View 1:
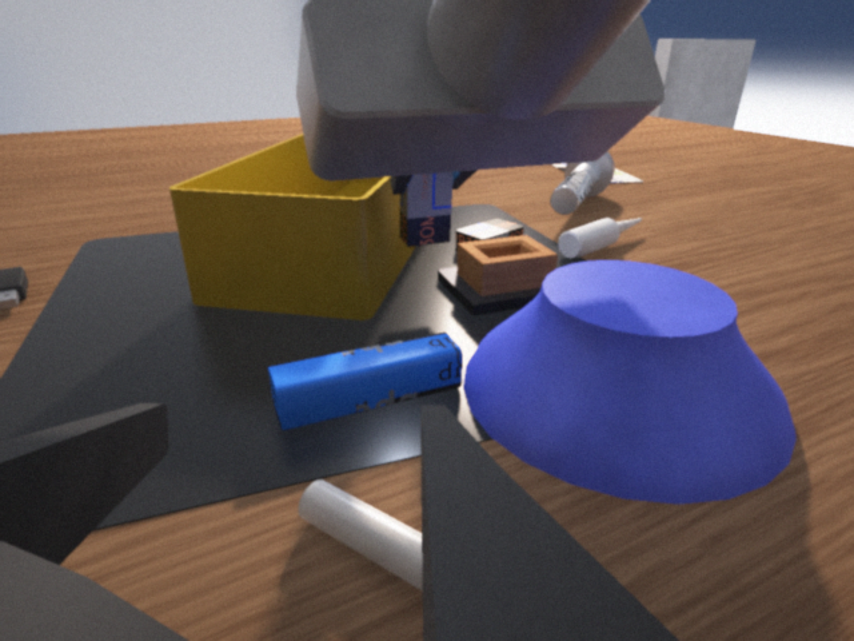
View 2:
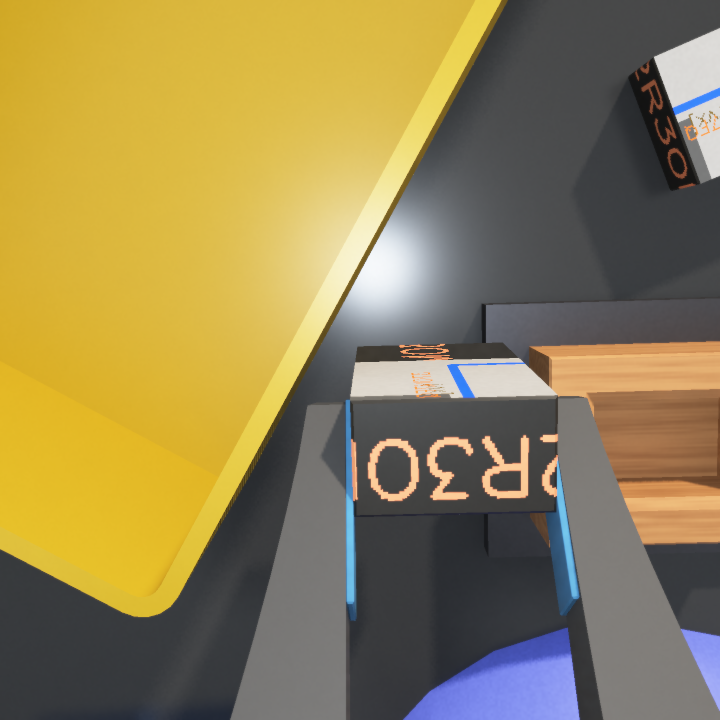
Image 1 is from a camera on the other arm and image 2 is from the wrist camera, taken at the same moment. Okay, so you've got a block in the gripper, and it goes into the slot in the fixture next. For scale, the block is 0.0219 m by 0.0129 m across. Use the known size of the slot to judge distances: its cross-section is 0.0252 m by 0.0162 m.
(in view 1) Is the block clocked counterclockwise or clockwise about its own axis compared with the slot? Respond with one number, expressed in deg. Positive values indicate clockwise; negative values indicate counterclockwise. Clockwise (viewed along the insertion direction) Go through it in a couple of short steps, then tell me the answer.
Across its leading end, its midline runs from [403, 242] to [445, 237]
Matched to the slot, that would run from [403, 242] to [445, 237]
So it's rolled about 0°
So: 0
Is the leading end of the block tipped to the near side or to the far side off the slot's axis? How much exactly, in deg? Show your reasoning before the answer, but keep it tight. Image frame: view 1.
If it were straight, the block would be seen about 71° from end-on
It's seen about 68° from end-on
Its back end leans 71 - 68 = 3° to the near side, so its leading end points to the far side
So: far side, 3°
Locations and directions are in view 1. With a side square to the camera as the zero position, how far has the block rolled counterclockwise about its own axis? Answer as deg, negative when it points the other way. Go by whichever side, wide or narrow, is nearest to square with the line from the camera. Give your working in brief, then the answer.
Across its leading end, its midline runs from [403, 242] to [445, 237]
Square to the camera, that would run from [402, 239] to [446, 240]
So it's rolled about 20° counterclockwise
So: 20
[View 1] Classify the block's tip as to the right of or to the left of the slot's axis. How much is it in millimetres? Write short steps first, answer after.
Leading end at [424, 240], slot at [506, 248]
Gap along the axis ≈ 4.8 mm
Pushed straight in, it lands at [424, 249]
Its miss has a component of 81.8 px left
Scale that way ≈ 2.0 px/mm
Offset = 81.8 / 2.0 = 40.9 mm
So: left, 40.9 mm
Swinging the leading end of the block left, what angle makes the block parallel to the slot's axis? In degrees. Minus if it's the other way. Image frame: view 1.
-1
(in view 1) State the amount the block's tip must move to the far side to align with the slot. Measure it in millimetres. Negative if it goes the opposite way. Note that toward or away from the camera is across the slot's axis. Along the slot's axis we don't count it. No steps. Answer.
4.9
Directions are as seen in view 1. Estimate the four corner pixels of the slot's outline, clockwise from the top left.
[477, 246], [521, 240], [536, 250], [490, 256]
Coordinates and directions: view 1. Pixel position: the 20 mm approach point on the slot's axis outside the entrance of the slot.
[509, 209]
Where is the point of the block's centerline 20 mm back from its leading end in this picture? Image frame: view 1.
[425, 200]
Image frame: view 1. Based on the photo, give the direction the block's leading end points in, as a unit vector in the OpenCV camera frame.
[-0.02, 0.87, 0.50]
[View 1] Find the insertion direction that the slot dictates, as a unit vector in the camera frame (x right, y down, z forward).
[-0.01, 0.89, 0.45]
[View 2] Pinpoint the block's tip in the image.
[430, 385]
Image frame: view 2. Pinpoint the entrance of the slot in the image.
[675, 450]
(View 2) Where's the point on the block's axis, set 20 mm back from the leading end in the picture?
[440, 417]
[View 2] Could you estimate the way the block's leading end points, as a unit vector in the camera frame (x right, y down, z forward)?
[0.01, -0.18, 0.98]
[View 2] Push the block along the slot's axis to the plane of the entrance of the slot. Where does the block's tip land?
[428, 381]
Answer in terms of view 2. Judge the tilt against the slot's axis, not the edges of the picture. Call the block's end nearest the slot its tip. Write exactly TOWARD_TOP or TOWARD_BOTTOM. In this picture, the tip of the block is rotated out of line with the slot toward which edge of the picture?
TOWARD_TOP
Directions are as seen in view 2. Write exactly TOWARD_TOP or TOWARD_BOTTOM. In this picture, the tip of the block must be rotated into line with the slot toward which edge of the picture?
TOWARD_BOTTOM
